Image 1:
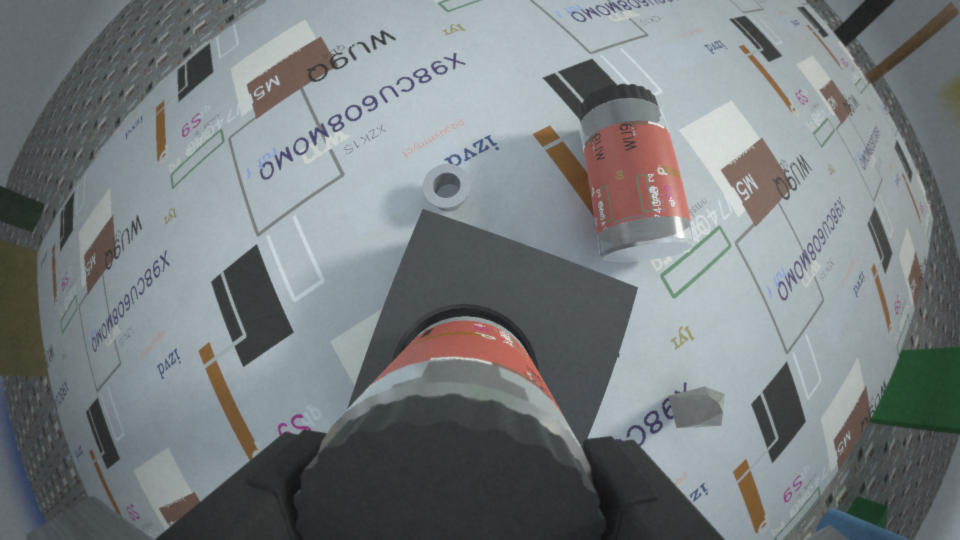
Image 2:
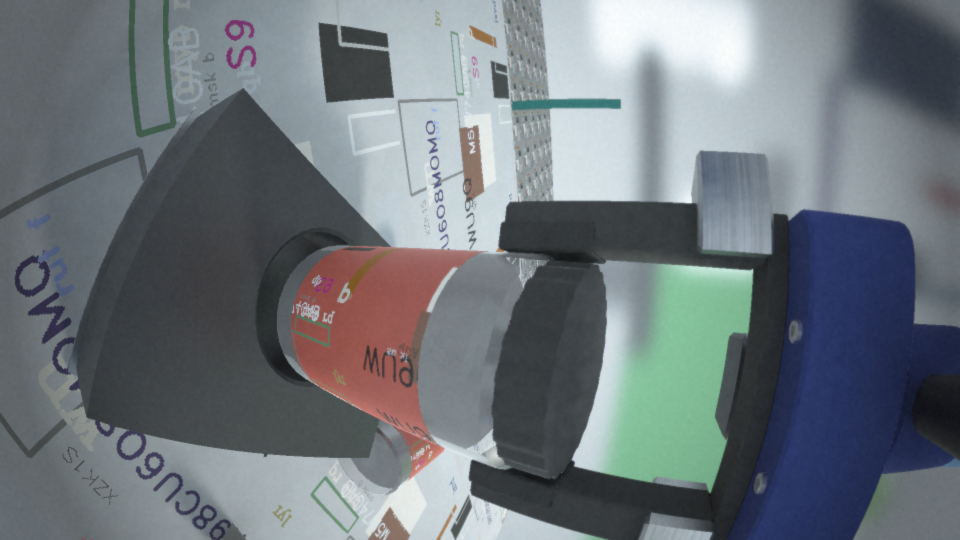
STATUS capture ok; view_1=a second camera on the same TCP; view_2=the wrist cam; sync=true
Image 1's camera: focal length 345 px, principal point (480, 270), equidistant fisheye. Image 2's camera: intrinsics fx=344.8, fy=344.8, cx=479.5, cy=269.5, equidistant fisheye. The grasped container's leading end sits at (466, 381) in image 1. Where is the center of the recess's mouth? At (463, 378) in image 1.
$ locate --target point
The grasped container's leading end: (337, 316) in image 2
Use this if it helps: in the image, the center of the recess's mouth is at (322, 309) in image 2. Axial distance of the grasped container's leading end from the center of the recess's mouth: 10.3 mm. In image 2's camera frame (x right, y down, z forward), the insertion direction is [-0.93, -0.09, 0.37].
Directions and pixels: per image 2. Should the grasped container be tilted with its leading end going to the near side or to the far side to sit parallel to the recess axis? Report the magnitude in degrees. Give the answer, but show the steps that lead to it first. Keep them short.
Leading end at (337, 316)
50 mm back along its center line: (420, 338)
If it were straight, that would be at (433, 337)
The difference has a component of 11.0 px to the near side
At about 1.34 px/mm, that's 11.0 / 1.34 = 8.2 mm
Its tail end leans asin(8.2 / 50) = 9° that way, so its leading end points to the far side
Answer: Near side, 9°
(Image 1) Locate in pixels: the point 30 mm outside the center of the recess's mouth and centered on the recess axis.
(460, 388)
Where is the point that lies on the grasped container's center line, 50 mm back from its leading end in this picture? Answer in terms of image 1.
(460, 428)
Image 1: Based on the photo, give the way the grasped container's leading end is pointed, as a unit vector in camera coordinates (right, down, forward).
[0.00, 0.00, 1.00]
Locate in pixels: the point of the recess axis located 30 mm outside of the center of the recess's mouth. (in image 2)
(370, 320)
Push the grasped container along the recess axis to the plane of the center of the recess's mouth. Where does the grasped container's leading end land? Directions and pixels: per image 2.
(321, 312)
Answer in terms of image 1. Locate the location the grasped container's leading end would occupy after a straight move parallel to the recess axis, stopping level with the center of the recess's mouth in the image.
(467, 378)
